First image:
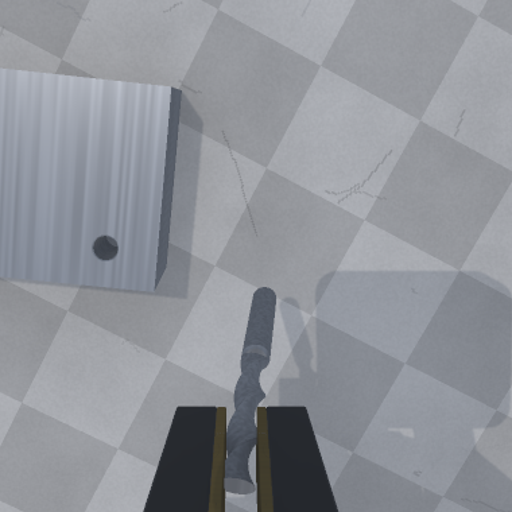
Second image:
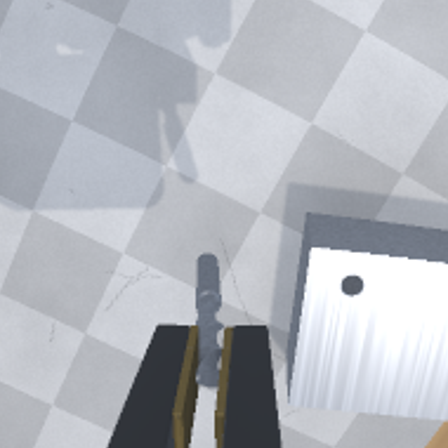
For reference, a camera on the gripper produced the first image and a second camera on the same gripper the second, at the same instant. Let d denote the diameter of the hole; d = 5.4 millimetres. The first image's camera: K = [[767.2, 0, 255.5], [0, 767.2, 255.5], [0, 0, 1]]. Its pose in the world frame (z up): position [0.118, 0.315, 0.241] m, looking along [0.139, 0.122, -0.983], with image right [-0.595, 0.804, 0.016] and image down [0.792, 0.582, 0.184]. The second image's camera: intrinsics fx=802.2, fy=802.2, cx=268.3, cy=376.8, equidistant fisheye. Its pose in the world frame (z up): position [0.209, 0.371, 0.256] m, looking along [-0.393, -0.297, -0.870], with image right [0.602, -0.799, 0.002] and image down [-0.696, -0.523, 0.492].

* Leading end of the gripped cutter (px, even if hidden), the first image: [264, 297]
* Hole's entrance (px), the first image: [105, 248]
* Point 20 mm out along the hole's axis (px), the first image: [87, 266]
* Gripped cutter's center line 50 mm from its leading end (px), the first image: [247, 411]
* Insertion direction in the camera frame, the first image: [-0.02, -0.18, 0.98]
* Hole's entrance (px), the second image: [352, 285]
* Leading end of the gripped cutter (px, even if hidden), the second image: [207, 262]
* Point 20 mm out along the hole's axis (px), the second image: [360, 320]
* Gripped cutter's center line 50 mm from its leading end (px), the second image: [210, 337]
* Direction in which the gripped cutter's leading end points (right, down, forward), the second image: [-0.08, -0.39, 0.92]
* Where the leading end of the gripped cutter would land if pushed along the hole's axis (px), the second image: [209, 249]
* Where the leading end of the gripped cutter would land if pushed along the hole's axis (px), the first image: [263, 288]
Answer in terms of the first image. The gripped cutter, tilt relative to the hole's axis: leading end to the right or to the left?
Right
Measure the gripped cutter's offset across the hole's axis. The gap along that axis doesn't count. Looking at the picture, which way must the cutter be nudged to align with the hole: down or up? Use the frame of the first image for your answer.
Up
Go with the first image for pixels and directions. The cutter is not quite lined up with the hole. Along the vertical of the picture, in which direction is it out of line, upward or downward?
Downward
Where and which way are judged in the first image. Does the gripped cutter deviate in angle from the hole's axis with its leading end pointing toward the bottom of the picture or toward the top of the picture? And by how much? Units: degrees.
Up, 6.4 deg
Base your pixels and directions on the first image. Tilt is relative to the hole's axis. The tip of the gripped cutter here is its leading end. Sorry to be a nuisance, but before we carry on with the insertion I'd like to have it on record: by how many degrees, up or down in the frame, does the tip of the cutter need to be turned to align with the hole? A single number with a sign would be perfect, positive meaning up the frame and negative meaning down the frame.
-6.4°
